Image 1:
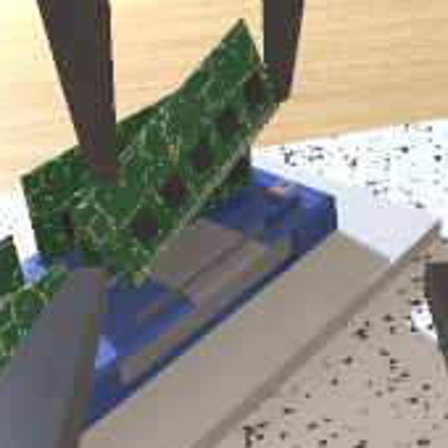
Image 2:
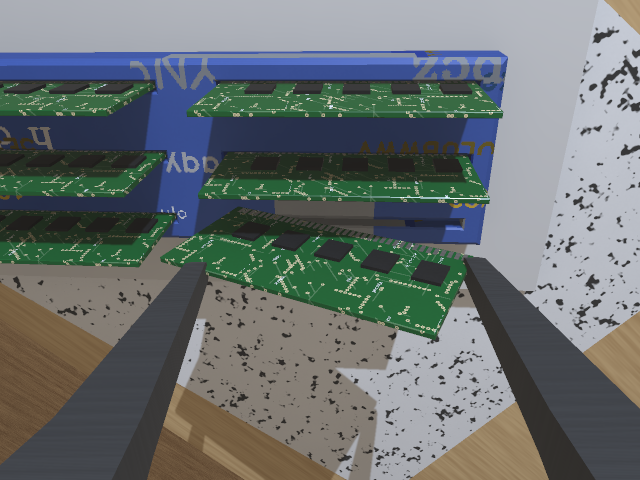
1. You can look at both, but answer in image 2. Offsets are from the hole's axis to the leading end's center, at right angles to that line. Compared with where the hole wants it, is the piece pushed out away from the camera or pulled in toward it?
Pulled in
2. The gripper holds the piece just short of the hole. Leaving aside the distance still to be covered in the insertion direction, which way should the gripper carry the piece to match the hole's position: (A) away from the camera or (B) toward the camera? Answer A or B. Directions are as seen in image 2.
A
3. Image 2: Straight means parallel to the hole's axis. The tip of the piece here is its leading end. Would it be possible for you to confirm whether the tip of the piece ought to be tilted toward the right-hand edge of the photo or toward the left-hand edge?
It ought to be tilted toward the left-hand edge.
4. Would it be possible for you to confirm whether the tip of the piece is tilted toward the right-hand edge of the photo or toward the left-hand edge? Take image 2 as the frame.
It is tilted toward the right-hand edge.
